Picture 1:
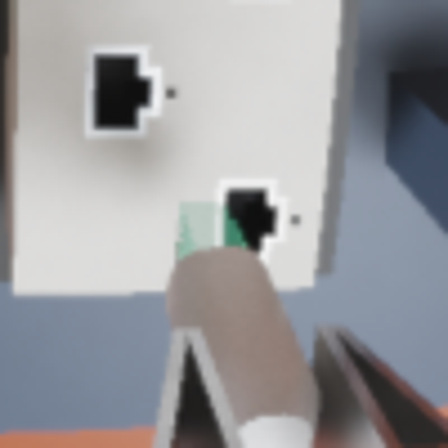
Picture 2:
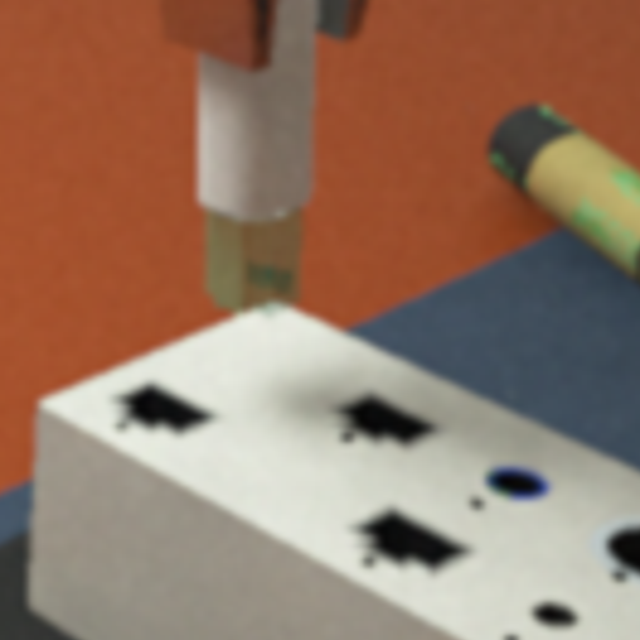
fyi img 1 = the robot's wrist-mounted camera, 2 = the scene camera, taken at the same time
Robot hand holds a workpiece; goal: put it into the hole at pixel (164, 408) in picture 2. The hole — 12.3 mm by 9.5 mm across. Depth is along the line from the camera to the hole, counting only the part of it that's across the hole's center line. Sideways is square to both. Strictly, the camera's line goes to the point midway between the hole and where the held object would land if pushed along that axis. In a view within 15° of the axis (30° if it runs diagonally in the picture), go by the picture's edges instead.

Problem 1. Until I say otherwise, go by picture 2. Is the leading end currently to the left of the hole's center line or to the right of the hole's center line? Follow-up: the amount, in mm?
10.9 mm right

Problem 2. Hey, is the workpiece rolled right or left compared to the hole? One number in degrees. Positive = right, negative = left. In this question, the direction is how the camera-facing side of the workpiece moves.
0

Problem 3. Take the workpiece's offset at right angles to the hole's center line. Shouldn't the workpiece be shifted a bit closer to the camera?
Yes

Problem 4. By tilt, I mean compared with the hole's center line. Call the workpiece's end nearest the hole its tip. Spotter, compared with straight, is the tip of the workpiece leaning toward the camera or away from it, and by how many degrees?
Toward the camera, 3°

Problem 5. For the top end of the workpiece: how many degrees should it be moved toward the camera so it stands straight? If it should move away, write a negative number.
+3°

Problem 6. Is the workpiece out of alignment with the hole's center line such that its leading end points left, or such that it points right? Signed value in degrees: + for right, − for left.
4
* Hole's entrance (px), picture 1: (244, 221)
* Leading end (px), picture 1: (197, 235)
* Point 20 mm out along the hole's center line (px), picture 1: (272, 274)
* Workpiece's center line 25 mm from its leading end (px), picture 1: (230, 328)
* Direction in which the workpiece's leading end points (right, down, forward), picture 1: [-0.01, -0.35, 0.94]
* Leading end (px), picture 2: (252, 299)
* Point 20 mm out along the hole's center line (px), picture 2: (174, 284)
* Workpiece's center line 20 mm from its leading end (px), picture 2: (255, 166)
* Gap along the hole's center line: 16.1 mm
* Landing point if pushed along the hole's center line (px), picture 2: (243, 397)
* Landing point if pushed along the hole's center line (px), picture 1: (179, 194)

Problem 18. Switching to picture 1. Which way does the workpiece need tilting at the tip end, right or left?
Left
